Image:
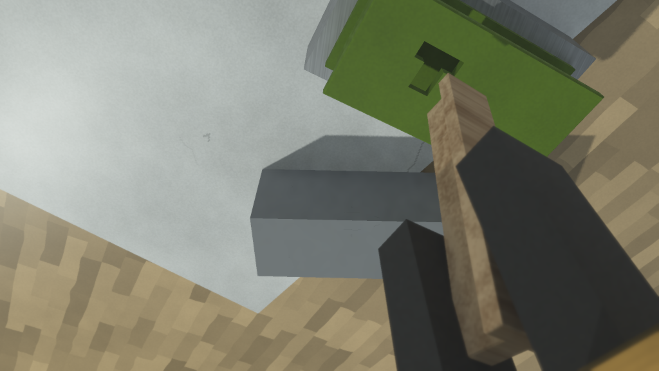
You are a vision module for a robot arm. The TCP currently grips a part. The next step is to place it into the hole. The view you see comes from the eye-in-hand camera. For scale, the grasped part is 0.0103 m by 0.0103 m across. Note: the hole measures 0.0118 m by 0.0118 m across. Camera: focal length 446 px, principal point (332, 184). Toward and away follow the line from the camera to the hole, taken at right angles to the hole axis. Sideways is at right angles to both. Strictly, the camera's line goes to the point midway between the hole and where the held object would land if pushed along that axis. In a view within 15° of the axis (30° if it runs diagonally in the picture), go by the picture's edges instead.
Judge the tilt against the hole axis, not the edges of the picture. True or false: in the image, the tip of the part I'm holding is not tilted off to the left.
True
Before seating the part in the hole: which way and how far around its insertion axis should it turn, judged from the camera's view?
counterclockwise 4°
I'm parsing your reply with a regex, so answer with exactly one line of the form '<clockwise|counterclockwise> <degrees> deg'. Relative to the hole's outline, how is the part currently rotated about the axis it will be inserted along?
clockwise 4 deg
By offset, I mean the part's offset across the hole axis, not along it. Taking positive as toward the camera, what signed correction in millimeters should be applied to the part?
-0.8 mm
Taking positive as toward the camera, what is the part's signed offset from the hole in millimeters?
+0.8 mm
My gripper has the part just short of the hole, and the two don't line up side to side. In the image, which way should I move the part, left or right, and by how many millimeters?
Left, 1.6 mm
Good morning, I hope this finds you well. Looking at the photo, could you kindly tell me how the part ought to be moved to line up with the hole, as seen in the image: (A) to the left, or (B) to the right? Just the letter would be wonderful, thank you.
A
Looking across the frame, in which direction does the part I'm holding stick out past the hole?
To the right.
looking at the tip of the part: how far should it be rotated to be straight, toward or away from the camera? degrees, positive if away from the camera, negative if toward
+6°
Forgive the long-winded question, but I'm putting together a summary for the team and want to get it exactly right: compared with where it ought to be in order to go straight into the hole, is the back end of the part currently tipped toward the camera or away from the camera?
Away
